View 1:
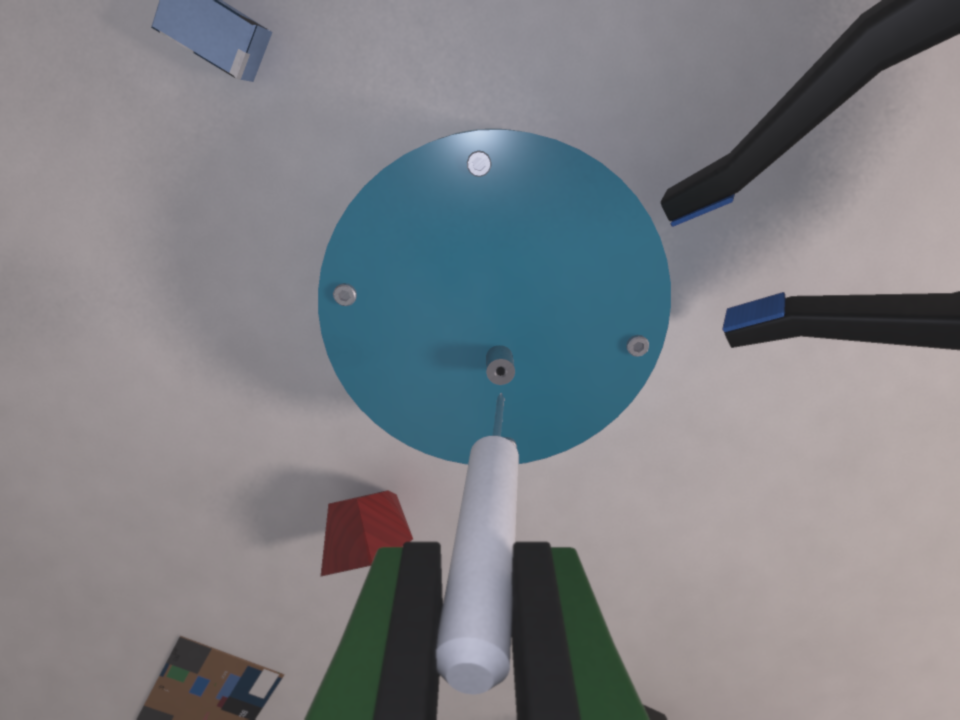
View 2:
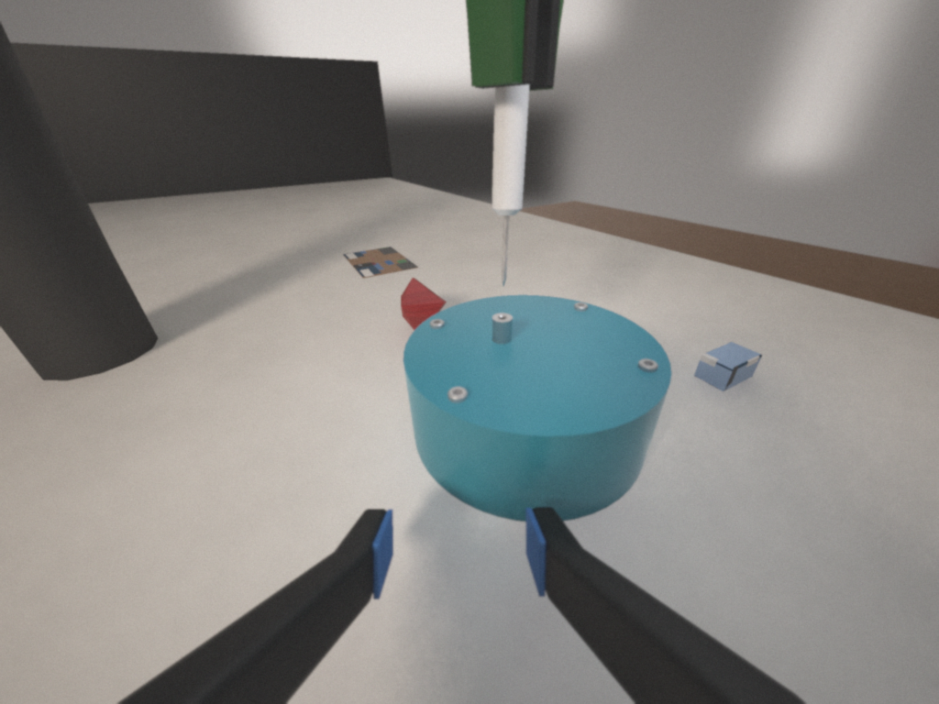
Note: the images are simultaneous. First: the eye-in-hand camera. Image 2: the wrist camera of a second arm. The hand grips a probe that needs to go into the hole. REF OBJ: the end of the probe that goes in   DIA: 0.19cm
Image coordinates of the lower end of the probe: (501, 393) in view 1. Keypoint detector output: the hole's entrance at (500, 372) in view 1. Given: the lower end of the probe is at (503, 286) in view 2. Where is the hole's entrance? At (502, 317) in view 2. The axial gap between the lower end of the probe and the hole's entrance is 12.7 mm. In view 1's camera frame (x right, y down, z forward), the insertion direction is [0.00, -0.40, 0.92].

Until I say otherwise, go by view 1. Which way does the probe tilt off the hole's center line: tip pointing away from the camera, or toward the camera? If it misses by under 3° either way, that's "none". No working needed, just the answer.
none
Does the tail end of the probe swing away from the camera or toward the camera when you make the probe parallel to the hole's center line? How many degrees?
toward, 1°
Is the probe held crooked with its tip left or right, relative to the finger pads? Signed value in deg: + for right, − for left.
+5
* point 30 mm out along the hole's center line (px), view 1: (506, 428)
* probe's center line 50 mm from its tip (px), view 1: (485, 534)
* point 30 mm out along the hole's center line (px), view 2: (504, 239)
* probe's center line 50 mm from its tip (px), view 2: (510, 130)
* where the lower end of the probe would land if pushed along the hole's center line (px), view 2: (502, 317)
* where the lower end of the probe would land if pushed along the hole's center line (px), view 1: (499, 372)
